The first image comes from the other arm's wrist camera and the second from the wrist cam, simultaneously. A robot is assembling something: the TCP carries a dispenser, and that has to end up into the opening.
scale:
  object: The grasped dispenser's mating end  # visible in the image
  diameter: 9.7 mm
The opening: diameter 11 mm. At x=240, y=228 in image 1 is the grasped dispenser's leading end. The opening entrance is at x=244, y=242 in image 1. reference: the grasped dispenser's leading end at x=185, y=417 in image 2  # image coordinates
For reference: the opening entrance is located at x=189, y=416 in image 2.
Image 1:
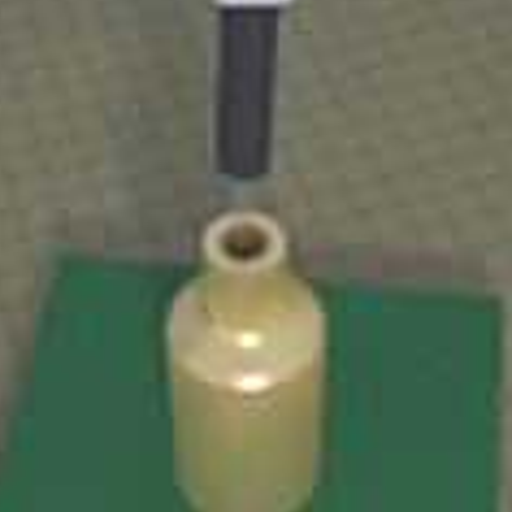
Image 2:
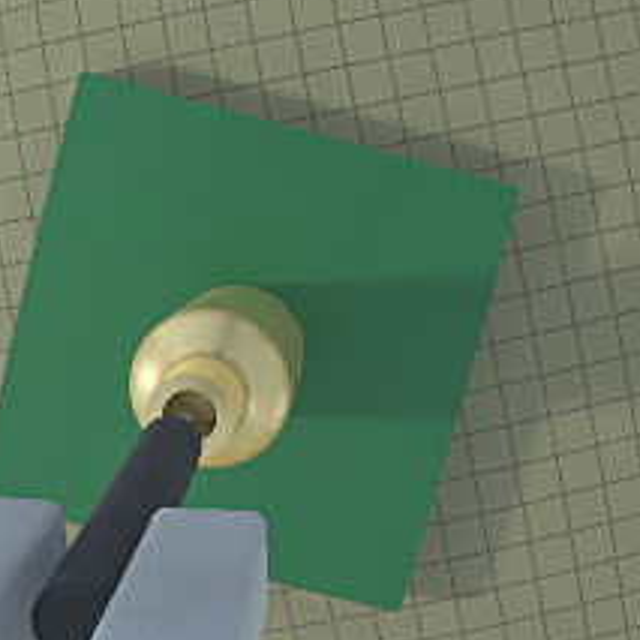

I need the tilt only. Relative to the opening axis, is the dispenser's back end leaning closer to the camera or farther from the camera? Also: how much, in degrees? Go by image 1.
2° farther
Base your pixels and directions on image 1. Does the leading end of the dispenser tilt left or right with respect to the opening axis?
left
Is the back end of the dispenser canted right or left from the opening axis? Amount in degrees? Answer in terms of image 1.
2° right
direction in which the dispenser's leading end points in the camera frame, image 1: [-0.01, 0.72, 0.69]
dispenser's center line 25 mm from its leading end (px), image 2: x=166, y=454
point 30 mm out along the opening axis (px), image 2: x=162, y=453
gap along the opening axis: 4.5 mm
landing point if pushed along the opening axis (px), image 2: x=189, y=412
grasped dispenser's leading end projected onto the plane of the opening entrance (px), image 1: x=240, y=242
